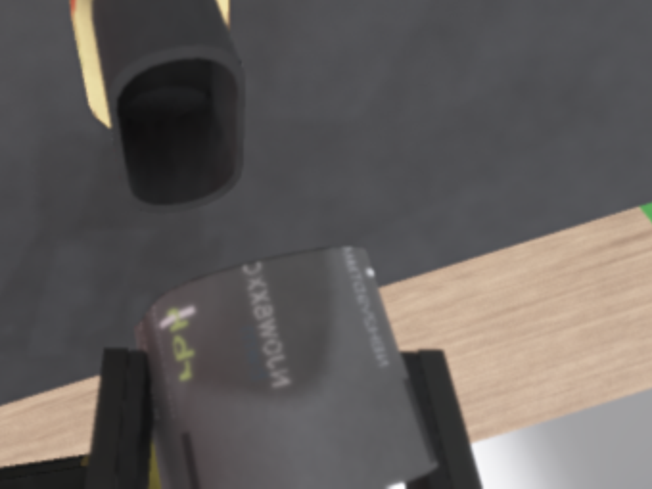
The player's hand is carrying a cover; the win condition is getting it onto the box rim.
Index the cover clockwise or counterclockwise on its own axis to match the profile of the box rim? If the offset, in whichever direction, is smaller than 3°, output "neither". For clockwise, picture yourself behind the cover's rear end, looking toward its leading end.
counterclockwise

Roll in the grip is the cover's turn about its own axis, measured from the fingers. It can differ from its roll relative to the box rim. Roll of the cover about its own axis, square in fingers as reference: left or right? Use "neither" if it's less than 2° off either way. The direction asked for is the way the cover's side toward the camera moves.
right

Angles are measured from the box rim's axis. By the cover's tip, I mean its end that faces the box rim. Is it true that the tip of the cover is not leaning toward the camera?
No

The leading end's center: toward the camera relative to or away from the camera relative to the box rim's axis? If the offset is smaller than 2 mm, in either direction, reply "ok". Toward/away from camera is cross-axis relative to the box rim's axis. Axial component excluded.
away

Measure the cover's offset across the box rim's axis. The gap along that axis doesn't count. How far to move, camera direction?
2.8 mm toward the camera.

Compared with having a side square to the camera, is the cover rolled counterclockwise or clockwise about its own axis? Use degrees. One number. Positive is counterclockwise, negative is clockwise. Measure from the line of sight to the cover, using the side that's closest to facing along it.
-16.8

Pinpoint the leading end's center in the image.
(239, 294)

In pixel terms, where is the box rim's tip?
(180, 139)

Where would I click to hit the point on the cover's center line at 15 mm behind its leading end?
(268, 415)

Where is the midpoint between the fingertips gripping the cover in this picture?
(270, 376)

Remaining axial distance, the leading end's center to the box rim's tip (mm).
26.1 mm

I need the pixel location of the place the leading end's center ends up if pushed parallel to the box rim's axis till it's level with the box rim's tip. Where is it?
(196, 145)
